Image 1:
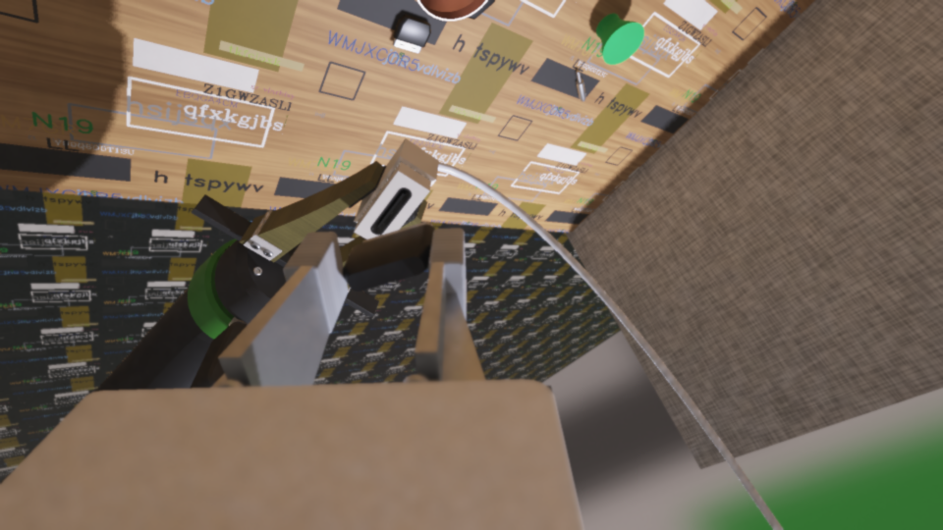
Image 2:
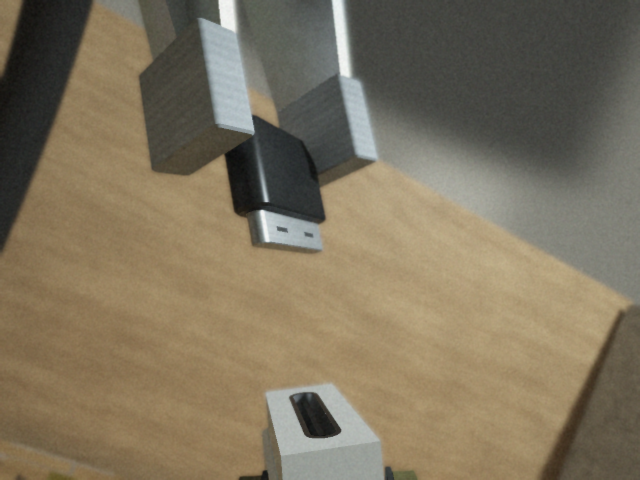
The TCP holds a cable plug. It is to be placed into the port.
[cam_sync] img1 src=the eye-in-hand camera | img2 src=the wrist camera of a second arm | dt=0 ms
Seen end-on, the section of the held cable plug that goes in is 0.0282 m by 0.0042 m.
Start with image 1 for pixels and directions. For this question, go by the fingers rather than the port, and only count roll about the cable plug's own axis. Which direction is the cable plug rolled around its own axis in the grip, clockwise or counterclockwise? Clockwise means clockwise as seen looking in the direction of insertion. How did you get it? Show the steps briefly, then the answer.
Across its leading end, its midline runs from [363, 245] to [431, 224]
Square in the fingers, that would run from [360, 236] to [434, 234]
So it's rolled about 16° counterclockwise
Answer: counterclockwise
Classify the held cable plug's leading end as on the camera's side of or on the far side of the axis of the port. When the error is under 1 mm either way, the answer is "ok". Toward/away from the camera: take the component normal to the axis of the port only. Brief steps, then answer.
Image 1: leading end at [397, 235], port at [390, 212]
Image 2: leading end at [291, 249], port at [312, 411]
Let g be the gap along the axis, d the offset away from image 1's camera, and s the offset to the right in image 1
s ≈ 4.8 mm
In image 1 it looks 7.6 mm out along the axis: 0.58 g + 0.81 d - 0.02 s = 7.6
In image 2 it looks 34.9 mm out along the axis: 0.96 g - 0.25 d + 0.13 s = 34.9
Solving: g = 32.2 mm, d = -13.5 mm
Answer: camera's side
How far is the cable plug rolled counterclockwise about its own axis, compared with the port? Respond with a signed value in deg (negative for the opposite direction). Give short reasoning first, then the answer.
Across its leading end, its midline runs from [363, 245] to [431, 224]
Matched to the port, that would run from [378, 261] to [417, 207]
So it's rolled about 35° clockwise
Answer: -35
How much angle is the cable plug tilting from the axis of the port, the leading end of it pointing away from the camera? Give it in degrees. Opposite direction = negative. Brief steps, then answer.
Leading end at [397, 235]
20 mm back along its center line: [389, 261]
If it were straight, that would be at [388, 270]
The difference has a component of 8.0 px towards the camera
At about 2.19 px/mm, that's 8.0 / 2.19 = 3.7 mm
Its rear end leans asin(3.7 / 20) = 11° that way, so its leading end points away from the camera
Answer: 11
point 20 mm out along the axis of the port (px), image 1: [383, 239]
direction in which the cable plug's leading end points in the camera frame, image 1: [-0.01, -0.50, 0.86]
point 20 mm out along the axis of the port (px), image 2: [303, 308]
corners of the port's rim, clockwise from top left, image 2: [292, 395], [312, 392], [337, 433], [311, 437]
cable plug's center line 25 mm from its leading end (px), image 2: [271, 146]
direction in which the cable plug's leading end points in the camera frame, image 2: [0.19, 0.96, -0.19]
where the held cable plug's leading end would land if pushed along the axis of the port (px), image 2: [302, 393]
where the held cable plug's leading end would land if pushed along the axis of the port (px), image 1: [407, 190]
